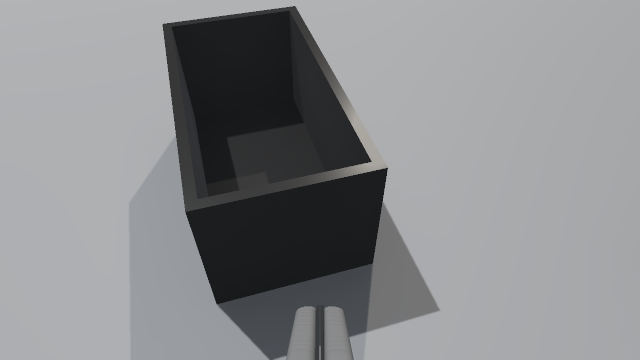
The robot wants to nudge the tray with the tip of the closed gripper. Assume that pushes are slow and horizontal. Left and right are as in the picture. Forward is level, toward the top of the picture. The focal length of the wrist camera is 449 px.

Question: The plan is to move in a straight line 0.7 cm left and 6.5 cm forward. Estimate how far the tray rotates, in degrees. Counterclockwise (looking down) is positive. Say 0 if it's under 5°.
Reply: 6

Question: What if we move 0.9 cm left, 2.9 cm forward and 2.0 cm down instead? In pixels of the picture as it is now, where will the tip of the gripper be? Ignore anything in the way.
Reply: (297, 267)

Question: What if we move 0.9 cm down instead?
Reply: (320, 328)

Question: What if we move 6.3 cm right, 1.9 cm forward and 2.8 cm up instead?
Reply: (542, 203)

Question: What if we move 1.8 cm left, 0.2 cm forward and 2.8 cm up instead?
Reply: (248, 255)
